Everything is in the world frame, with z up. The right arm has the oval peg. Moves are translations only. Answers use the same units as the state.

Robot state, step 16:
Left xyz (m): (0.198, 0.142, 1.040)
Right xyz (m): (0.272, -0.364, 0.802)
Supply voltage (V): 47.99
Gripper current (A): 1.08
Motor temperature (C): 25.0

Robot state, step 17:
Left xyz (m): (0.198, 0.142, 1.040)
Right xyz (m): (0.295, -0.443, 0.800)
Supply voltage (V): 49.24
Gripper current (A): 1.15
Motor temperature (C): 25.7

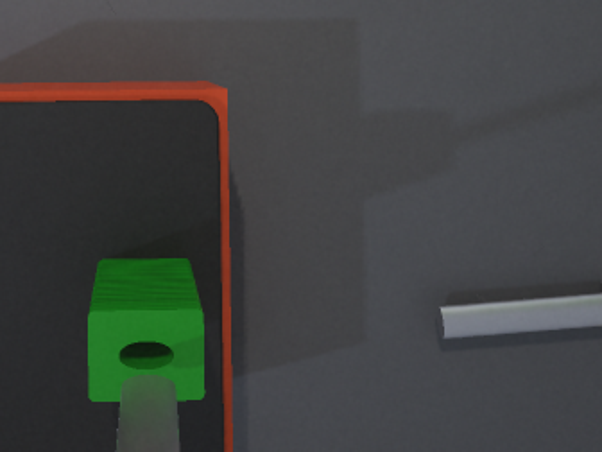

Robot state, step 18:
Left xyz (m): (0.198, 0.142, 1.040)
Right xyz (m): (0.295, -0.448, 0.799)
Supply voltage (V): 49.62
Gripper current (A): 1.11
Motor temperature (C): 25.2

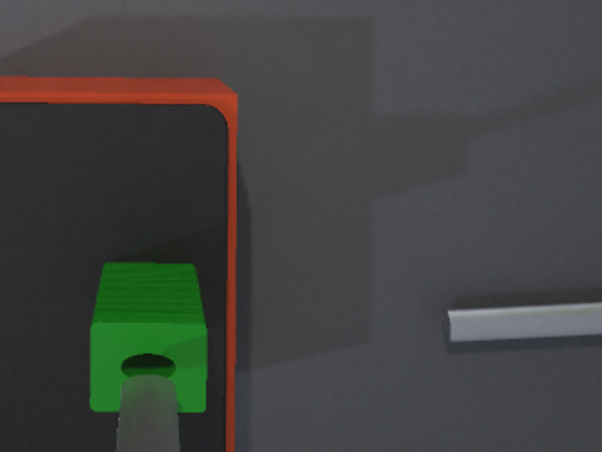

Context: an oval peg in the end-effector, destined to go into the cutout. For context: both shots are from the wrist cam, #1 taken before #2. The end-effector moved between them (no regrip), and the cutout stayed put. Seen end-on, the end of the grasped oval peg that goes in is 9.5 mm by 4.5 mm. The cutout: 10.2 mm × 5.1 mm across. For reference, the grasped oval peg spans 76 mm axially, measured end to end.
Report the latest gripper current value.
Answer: 1.11 A

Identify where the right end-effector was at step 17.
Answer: (0.295, -0.443, 0.800)

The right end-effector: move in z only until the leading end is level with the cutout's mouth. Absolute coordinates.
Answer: (0.295, -0.448, 0.792)
